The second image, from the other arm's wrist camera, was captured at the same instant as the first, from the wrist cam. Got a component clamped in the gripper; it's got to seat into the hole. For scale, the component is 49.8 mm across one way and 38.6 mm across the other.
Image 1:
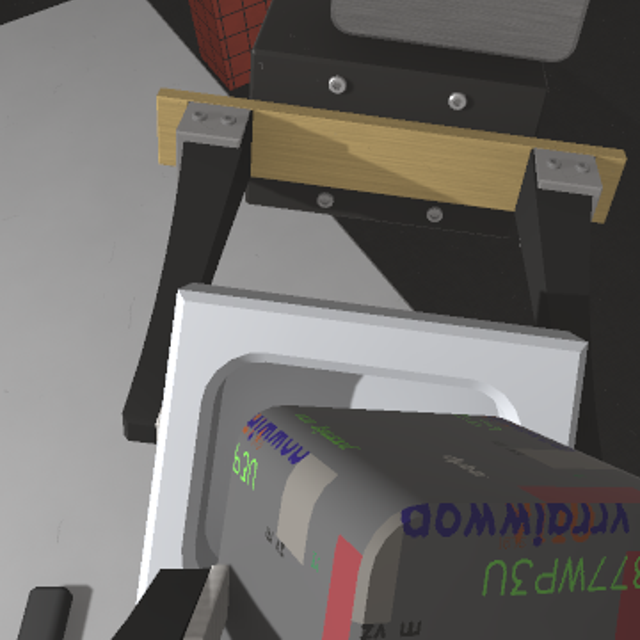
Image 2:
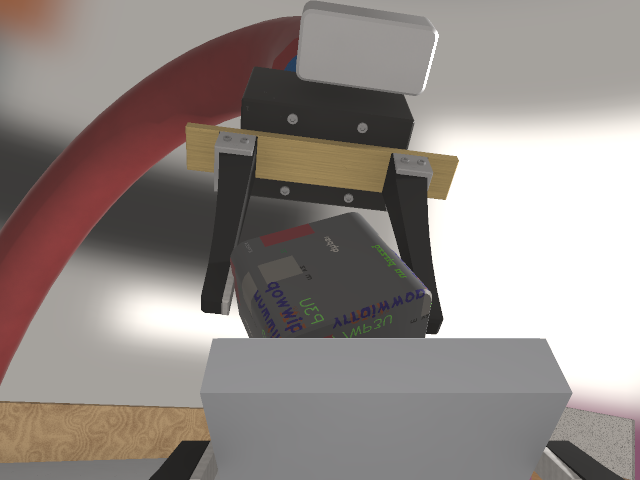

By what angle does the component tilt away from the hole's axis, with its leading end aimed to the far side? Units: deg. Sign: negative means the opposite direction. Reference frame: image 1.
-3
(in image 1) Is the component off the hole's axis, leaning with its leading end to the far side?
No
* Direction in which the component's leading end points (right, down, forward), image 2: [0.41, 0.56, -0.72]
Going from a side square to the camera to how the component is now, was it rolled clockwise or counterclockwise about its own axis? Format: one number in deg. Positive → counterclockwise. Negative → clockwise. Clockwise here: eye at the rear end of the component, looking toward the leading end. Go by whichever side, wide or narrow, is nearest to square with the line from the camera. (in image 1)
+35
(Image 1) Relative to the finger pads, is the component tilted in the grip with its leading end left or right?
Left
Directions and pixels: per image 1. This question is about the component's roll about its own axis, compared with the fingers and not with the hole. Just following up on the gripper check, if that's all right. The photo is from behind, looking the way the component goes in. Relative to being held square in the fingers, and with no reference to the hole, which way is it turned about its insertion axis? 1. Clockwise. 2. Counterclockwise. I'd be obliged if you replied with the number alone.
1
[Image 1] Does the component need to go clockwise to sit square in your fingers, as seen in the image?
No
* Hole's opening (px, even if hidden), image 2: (375, 416)
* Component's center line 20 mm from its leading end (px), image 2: (329, 312)
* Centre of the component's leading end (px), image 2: (357, 357)
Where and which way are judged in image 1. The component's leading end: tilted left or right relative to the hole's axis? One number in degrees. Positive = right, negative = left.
-24
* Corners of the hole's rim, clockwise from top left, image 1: (218, 358), (516, 396), (485, 631), (186, 595)
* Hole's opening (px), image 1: (352, 495)
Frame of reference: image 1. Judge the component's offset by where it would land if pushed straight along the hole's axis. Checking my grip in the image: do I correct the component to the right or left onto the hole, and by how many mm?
Left, 3.6 mm
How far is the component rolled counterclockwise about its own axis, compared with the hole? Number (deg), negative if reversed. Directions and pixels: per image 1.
-1
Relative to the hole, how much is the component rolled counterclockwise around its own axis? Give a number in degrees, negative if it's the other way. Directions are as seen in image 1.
-1
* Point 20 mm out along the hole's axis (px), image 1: (352, 538)
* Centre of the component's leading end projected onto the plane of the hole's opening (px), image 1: (372, 493)
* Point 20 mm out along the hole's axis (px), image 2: (369, 357)
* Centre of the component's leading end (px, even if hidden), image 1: (375, 533)
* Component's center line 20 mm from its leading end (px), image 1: (440, 589)
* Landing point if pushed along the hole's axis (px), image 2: (362, 414)
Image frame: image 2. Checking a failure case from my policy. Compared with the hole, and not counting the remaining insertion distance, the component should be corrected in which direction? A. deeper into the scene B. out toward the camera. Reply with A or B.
A
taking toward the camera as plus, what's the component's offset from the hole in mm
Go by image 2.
+1.3 mm
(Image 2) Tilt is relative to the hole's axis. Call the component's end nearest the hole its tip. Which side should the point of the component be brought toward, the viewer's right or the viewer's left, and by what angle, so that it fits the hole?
The viewer's left, 24°
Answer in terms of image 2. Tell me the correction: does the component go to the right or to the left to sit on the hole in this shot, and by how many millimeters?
To the right, 3.4 millimeters
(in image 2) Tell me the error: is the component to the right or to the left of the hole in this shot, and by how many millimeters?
To the left, 3.4 millimeters
